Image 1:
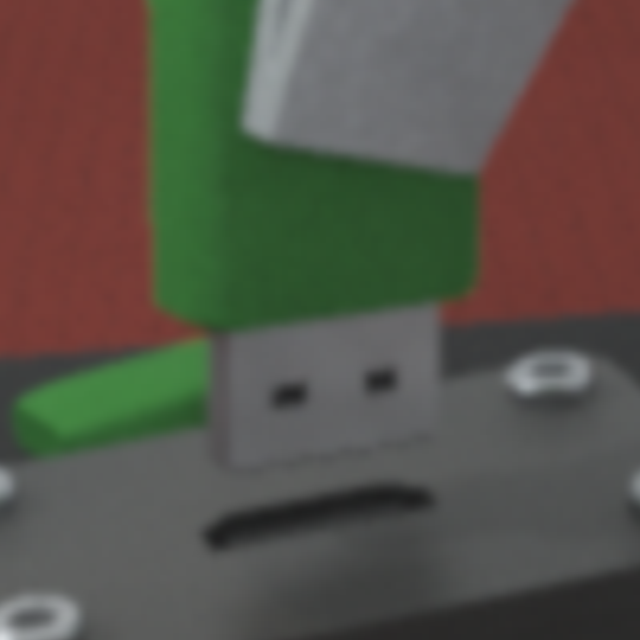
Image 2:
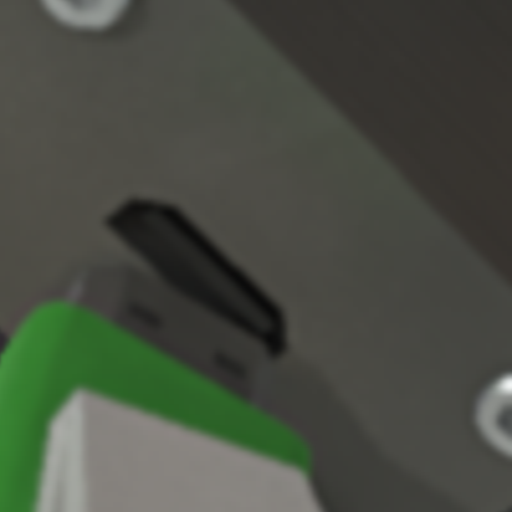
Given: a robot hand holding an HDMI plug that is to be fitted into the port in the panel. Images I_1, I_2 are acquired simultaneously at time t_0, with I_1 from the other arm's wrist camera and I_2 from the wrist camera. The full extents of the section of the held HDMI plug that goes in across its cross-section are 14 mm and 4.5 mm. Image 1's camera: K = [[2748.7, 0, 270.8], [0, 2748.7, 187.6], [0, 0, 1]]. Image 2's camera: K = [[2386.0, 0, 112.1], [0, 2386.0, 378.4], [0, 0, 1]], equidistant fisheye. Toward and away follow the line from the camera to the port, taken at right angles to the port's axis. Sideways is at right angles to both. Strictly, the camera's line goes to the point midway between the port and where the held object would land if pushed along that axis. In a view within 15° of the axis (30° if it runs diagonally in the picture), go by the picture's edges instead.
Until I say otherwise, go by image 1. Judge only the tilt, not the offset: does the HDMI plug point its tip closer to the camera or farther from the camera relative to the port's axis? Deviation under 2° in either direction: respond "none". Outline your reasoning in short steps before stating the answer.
Tip at (317, 447)
10 mm back along its center line: (317, 285)
If it were straight, that would be at (304, 291)
The difference has a component of 6.3 px farther from the camera
At about 6.03 px/mm, that's 6.3 / 6.03 = 1.0 mm
Its tail end leans asin(1.0 / 10) = 6° that way, so its tip points closer to the camera
Final answer: Closer
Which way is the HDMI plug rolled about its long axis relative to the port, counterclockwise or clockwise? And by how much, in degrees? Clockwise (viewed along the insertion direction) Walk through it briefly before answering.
Across its tip, its midline runs from (213, 464) to (418, 429)
Matched to the port, that would run from (204, 457) to (428, 436)
So it's rolled about 11° counterclockwise
Final answer: Counterclockwise, 11°
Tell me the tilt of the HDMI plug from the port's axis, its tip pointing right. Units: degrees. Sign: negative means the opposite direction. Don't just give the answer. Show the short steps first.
Tip at (317, 447)
10 mm back along its center line: (317, 285)
If it were straight, that would be at (304, 291)
The difference has a component of 13.4 px right
At about 17.01 px/mm, that's 13.4 / 17.01 = 0.8 mm
Its tail end leans asin(0.8 / 10) = 5° that way, so its tip points left
Final answer: -5
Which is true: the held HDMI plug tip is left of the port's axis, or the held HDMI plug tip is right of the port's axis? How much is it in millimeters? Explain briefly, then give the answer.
Tip at (317, 447), port at (315, 513)
Gap along the axis ≈ 4.6 mm
Pushed straight in, it lands at (323, 517)
Its miss has a component of 7.4 px right
Scale that way ≈ 16.55 px/mm
Offset = 7.4 / 16.55 = 0.4 mm
Final answer: Right, 0.4 mm
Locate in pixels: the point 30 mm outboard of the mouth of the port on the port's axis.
(275, 36)
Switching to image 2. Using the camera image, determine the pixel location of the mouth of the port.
(205, 278)
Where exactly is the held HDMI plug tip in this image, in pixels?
(180, 325)
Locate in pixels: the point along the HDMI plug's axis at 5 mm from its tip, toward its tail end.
(167, 371)
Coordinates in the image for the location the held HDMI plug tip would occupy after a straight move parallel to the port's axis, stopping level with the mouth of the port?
(201, 286)
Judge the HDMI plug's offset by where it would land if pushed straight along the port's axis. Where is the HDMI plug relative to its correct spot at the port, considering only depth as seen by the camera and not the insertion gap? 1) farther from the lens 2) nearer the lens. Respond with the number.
1
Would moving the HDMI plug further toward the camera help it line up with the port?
Yes
